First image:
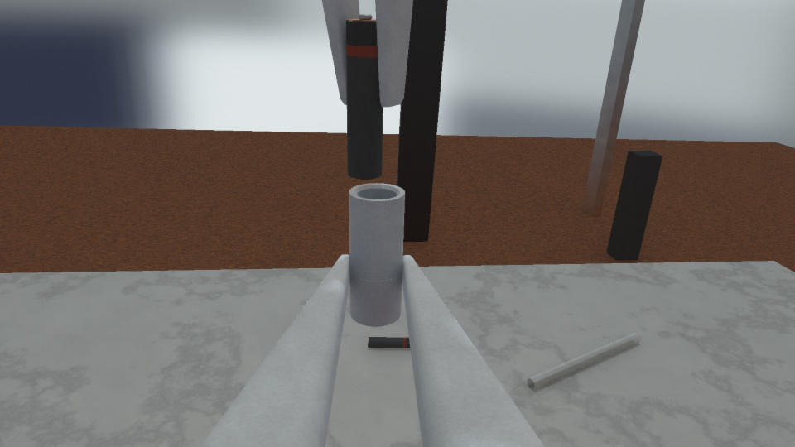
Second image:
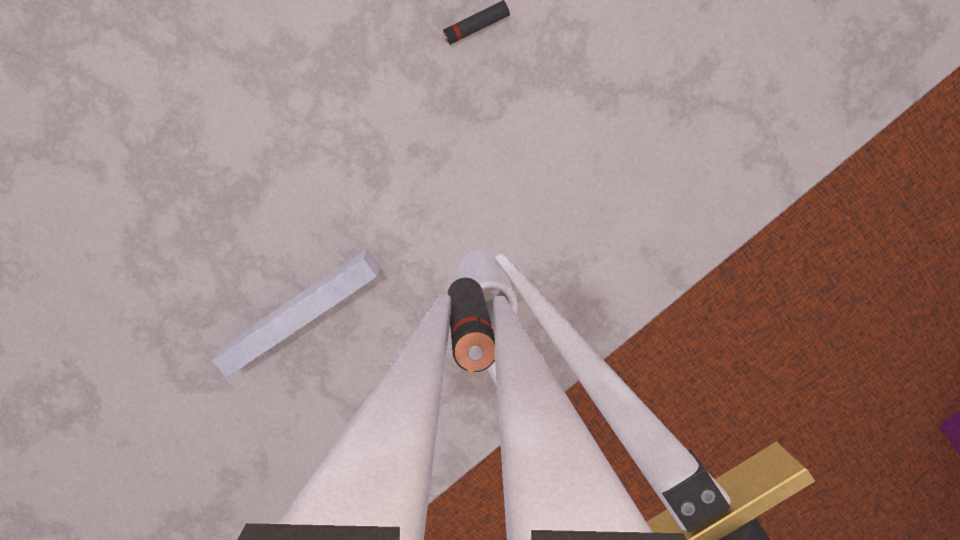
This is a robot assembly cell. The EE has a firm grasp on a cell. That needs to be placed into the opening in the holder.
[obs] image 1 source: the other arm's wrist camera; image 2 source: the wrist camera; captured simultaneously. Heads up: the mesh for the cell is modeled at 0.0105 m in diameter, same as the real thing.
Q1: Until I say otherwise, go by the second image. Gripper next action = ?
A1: Move the cell 7 mm to the right and 7 mm away from the viewer. Then push it straight in.
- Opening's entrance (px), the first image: (377, 191)
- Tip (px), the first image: (364, 175)
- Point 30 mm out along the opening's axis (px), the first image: (378, 85)
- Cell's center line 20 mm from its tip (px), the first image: (365, 108)
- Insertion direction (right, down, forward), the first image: [-0.03, 0.93, 0.37]
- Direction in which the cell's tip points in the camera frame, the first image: [-0.03, 0.93, 0.37]
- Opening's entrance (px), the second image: (490, 307)
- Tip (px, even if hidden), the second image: (465, 294)
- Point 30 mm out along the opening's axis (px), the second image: (501, 344)
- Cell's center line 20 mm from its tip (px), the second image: (469, 316)
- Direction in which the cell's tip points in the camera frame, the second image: [-0.08, -0.26, 0.96]
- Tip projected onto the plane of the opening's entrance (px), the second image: (464, 291)
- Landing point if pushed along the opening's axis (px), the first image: (364, 182)
